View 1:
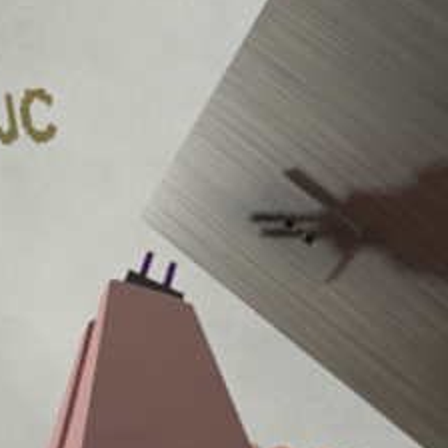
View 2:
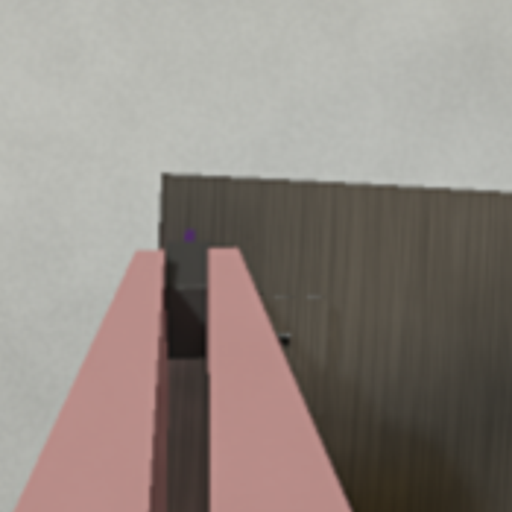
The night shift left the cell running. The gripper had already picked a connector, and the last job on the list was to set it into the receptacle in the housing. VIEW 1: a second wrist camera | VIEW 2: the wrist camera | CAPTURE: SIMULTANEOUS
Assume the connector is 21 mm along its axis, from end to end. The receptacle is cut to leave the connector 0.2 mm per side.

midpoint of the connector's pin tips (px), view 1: [161, 259]
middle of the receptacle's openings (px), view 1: [298, 231]
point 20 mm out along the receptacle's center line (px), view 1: [243, 282]
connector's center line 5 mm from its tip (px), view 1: [155, 279]
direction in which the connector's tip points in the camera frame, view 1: [0.25, -0.43, 0.87]
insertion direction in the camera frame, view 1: [0.54, -0.23, 0.81]
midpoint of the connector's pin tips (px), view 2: [190, 248]
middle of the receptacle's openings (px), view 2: [282, 355]
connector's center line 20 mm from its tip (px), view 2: [188, 319]
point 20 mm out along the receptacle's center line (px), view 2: [297, 371]
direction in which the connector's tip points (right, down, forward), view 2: [-0.01, -0.37, 0.93]
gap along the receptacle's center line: 9 mm
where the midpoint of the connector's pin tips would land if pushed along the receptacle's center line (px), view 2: [189, 248]
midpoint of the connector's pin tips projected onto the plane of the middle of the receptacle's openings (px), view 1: [190, 238]
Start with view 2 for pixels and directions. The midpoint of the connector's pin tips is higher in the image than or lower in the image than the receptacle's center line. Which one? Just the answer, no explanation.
higher
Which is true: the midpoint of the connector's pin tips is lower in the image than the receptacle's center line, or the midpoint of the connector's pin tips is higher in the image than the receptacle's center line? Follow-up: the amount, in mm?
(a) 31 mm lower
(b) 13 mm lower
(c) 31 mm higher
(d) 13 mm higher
d
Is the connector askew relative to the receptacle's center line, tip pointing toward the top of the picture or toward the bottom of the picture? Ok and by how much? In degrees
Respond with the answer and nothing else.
up, 20°
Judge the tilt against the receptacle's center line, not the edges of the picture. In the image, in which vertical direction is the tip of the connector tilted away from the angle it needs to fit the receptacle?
Up
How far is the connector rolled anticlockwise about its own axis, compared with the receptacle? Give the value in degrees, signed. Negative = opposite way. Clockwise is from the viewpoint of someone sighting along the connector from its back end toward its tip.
5
